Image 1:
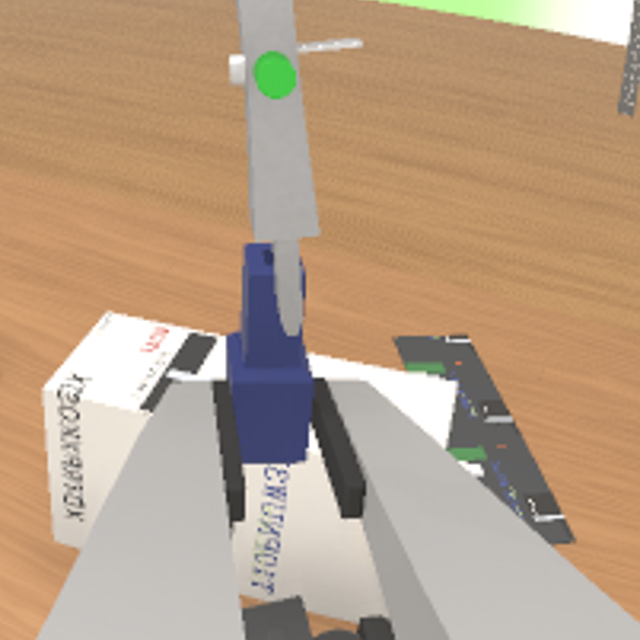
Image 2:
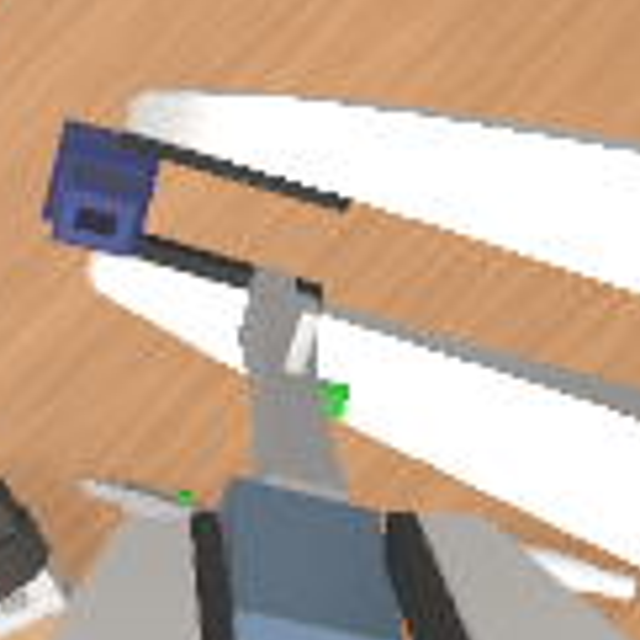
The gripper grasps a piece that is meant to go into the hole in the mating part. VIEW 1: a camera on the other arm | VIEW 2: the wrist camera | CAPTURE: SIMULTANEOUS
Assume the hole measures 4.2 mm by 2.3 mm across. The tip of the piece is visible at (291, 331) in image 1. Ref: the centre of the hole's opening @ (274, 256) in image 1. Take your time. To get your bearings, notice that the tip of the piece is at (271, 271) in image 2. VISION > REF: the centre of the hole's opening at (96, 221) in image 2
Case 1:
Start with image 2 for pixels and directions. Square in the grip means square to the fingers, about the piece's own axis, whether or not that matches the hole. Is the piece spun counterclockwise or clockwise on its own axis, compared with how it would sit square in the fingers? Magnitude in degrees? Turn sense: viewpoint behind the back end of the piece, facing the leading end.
Hard to tell from this view: somewhere between 30 deg clockwise and 2 deg counterclockwise. A closer look or another angle would help.
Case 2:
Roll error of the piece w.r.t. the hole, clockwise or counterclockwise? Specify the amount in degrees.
Can't tell exactly from this view: somewhere between 7 deg clockwise and 25 deg counterclockwise. I'd look again from closer, or from another side.
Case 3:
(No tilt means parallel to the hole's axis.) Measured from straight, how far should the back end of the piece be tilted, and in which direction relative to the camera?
6°, toward the camera
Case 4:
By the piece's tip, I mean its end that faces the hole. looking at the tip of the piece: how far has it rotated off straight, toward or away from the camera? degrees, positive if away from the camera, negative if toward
-6°
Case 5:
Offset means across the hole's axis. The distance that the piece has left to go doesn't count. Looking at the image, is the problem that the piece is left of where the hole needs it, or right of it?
It's right of it.
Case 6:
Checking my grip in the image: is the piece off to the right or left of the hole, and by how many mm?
Right, 17.1 mm
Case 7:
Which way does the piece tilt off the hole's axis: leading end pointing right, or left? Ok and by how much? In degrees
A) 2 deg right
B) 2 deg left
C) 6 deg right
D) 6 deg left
A
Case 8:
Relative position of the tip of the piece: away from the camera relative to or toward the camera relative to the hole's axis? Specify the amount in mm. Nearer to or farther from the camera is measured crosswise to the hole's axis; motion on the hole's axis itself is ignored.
6.3 mm away
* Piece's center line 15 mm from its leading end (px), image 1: (279, 178)
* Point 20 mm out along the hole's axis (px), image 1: (280, 77)
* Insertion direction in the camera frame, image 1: [0.02, 0.92, 0.39]
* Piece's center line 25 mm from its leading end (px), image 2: (284, 387)
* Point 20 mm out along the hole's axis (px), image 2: (89, 281)
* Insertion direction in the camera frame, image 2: [0.03, -0.29, 0.96]
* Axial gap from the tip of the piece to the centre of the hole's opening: 0.6 mm
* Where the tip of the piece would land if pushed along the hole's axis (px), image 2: (270, 269)
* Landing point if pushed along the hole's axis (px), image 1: (290, 337)
